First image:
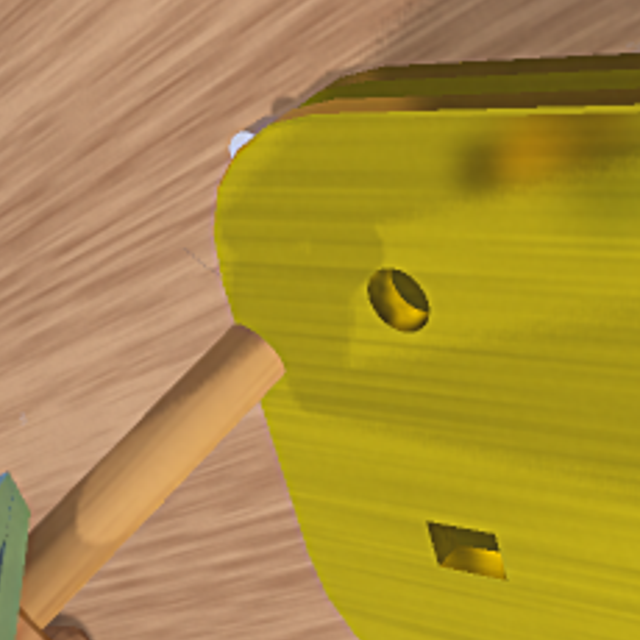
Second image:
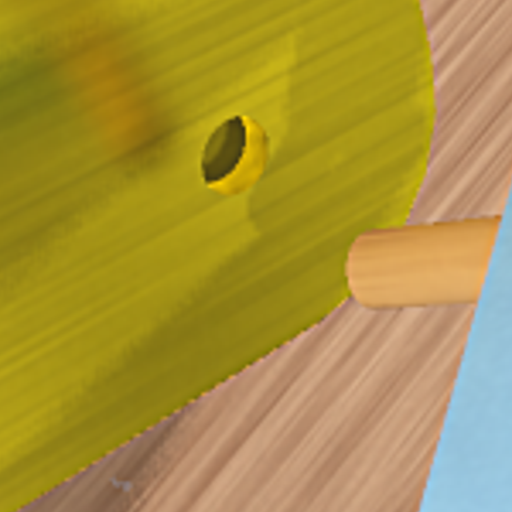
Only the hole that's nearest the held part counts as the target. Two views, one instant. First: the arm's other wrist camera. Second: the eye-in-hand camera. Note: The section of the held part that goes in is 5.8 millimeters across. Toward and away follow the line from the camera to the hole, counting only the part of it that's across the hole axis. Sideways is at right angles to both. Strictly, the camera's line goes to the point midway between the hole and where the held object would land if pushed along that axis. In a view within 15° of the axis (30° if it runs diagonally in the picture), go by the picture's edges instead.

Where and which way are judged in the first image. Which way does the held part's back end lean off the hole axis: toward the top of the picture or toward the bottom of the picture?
down
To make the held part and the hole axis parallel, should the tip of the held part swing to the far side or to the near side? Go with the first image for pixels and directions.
far side
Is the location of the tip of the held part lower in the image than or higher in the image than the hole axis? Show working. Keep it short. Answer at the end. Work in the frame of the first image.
Tip at [257, 350], hole at [398, 300]
Gap along the axis ≈ 17.9 mm
Pushed straight in, it lands at [377, 251]
Its miss has a component of 50.5 px toward the top of the picture
Scale that way ≈ 11.19 px/mm
Offset = 50.5 / 11.19 = 4.5 mm
Final answer: higher
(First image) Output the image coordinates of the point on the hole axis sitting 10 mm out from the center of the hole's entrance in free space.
[335, 355]
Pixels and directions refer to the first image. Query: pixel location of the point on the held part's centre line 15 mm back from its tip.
[131, 480]
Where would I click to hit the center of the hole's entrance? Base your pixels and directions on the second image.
[235, 155]
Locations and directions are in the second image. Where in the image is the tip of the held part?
[375, 269]
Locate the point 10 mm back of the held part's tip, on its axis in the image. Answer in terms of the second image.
[462, 261]
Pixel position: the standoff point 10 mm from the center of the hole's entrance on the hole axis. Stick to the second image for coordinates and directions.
[299, 188]
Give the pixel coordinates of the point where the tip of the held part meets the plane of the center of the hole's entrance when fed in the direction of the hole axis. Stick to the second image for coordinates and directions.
[255, 204]
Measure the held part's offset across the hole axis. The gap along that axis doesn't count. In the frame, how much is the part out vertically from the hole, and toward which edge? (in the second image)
2.7 mm, toward the bottom edge
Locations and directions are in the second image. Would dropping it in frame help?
No
